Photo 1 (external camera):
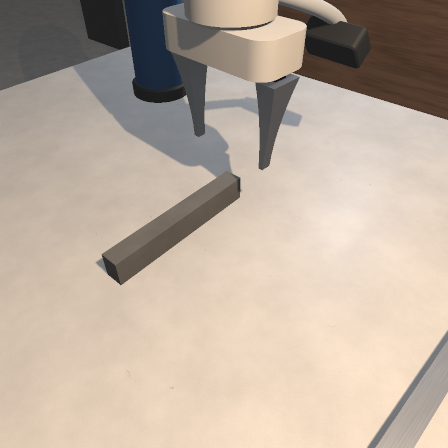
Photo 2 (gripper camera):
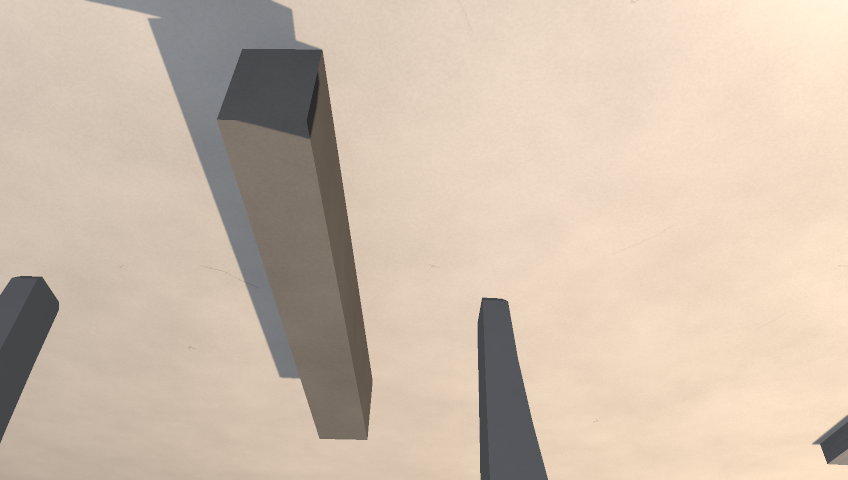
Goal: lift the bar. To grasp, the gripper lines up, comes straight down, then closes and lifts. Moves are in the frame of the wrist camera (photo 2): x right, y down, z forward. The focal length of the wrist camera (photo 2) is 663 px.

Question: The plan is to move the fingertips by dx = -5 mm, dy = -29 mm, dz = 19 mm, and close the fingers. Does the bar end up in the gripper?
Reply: No
